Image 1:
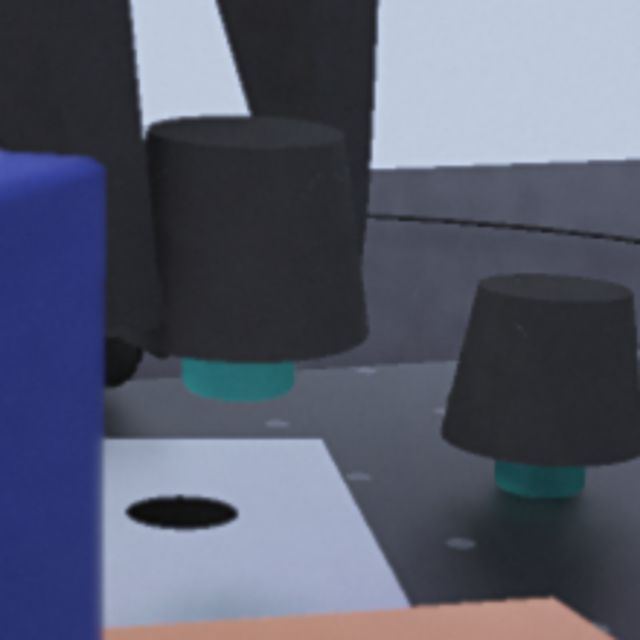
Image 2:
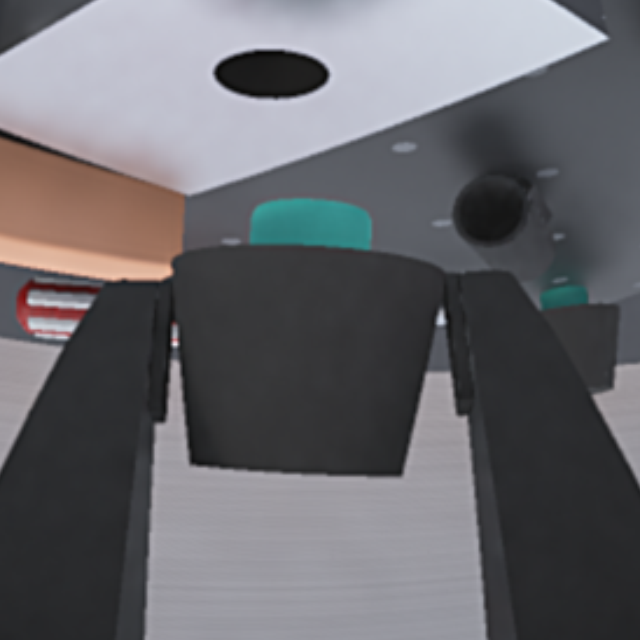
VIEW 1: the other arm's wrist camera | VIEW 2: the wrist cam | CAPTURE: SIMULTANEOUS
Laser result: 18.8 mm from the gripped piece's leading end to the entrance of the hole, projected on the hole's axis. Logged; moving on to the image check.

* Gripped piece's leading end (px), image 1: (238, 384)
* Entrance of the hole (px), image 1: (182, 512)
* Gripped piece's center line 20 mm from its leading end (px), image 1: (242, 245)
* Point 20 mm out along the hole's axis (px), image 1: (184, 376)
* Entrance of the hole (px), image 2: (271, 75)
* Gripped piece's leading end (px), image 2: (311, 214)
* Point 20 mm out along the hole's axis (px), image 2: (269, 211)
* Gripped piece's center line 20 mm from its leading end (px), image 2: (303, 358)
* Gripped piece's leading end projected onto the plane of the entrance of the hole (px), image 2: (311, 91)
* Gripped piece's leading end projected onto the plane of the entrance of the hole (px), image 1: (234, 511)

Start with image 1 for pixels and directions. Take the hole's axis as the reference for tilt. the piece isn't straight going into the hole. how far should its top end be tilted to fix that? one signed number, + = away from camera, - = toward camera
+4°

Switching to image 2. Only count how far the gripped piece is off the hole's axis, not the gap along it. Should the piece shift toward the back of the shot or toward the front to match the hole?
Toward the front

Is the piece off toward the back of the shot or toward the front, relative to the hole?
Toward the back
